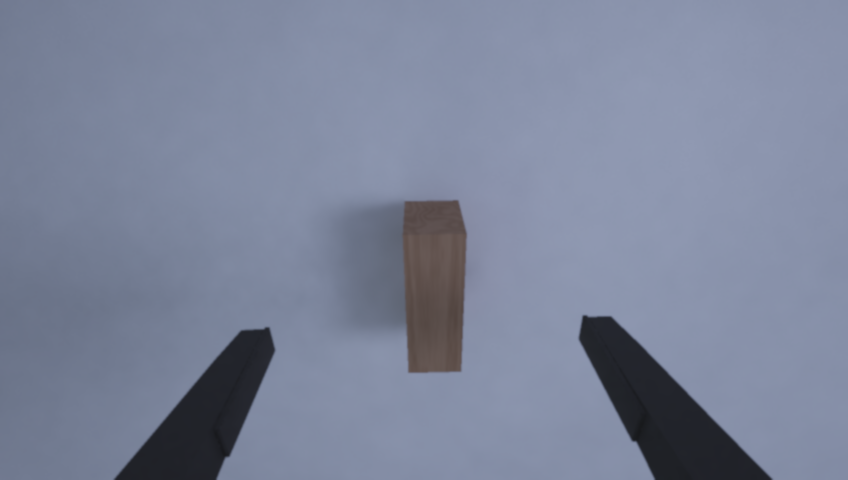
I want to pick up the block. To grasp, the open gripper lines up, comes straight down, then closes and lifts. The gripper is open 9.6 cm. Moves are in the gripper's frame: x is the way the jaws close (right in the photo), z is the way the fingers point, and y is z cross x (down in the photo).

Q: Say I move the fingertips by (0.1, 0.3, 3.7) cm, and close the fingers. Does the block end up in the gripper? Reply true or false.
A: true

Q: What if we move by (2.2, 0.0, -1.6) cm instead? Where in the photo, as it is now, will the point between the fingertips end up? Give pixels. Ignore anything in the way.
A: (505, 367)

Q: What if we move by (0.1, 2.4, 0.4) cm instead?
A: (430, 378)

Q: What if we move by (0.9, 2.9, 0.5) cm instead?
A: (453, 387)

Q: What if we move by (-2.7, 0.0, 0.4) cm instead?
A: (343, 326)

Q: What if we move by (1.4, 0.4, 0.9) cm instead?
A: (467, 322)

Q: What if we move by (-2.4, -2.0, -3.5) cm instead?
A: (315, 371)
